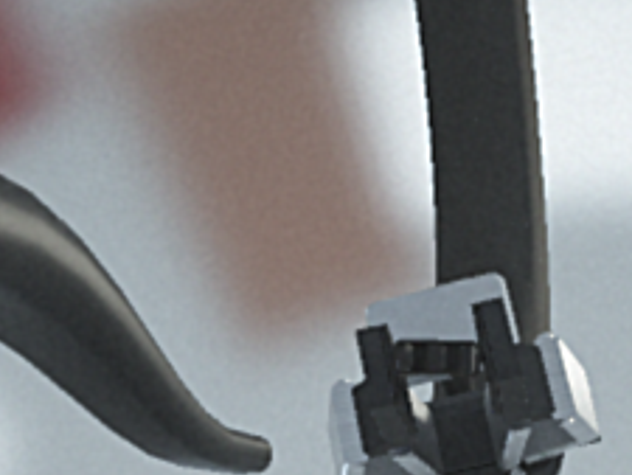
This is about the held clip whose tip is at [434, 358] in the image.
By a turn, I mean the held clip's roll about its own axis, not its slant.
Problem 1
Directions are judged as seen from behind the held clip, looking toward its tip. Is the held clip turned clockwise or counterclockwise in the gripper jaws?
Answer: counterclockwise
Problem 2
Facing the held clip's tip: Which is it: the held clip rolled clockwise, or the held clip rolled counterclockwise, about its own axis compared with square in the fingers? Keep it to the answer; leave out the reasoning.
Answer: clockwise
